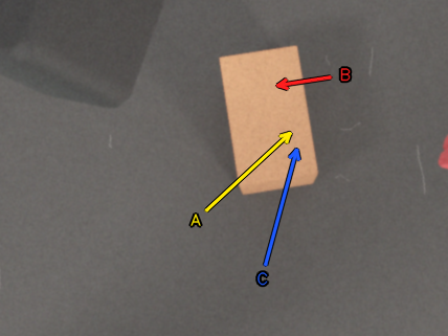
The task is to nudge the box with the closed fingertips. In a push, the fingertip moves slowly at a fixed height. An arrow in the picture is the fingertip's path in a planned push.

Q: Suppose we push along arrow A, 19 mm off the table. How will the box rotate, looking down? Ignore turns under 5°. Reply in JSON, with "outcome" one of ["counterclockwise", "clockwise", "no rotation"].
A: {"outcome": "counterclockwise"}
